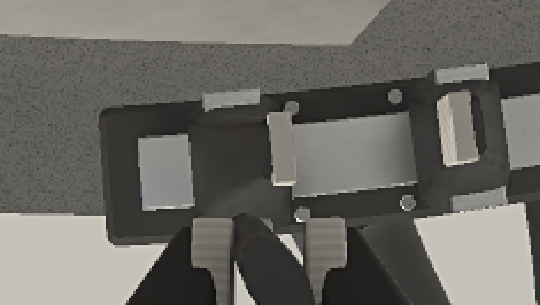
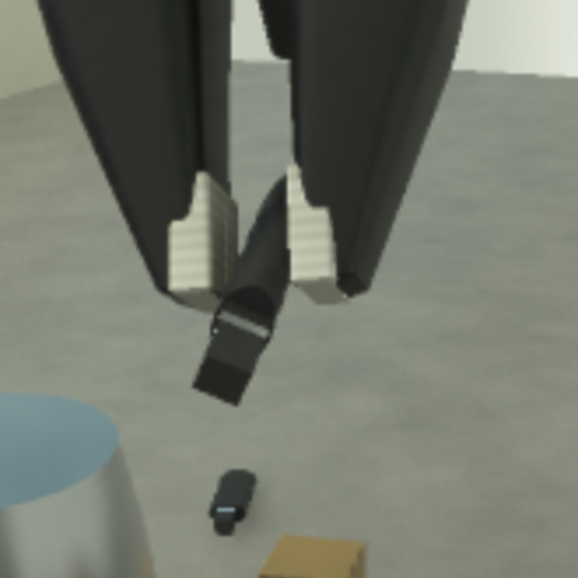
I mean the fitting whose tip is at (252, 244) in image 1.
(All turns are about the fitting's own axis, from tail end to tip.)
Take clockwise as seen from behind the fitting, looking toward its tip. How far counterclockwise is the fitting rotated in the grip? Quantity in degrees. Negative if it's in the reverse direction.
30
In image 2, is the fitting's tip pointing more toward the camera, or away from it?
Toward
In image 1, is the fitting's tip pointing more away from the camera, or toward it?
Away
